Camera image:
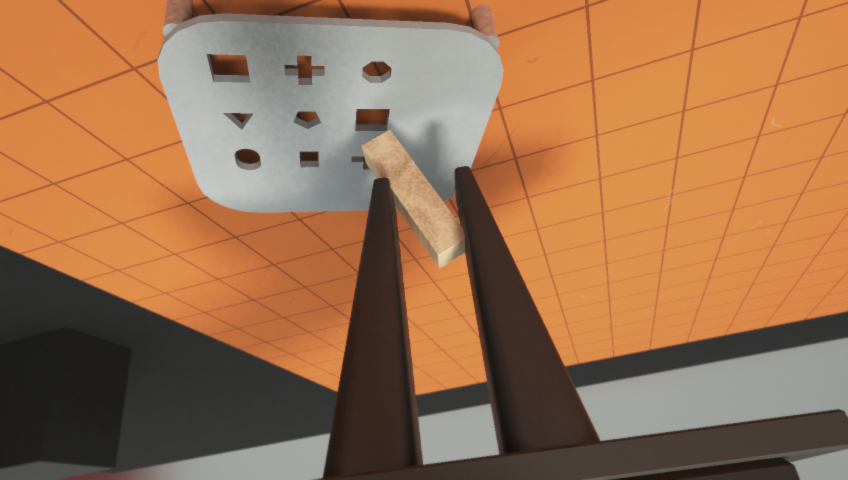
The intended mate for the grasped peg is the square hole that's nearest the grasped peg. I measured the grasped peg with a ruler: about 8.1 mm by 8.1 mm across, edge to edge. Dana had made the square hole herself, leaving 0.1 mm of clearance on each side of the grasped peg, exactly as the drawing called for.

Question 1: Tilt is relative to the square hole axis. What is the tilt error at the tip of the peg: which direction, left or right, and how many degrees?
Left, 25.7°
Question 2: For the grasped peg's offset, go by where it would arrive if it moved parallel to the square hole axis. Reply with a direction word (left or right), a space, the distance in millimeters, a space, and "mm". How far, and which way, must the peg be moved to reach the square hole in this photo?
left 1 mm
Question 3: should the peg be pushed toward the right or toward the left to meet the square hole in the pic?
toward the left
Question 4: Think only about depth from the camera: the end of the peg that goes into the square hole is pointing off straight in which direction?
Toward the camera
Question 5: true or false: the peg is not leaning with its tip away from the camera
true
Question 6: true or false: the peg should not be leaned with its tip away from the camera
false
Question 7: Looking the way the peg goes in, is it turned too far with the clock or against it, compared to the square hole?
Against it
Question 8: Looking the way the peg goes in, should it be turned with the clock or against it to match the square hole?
With it
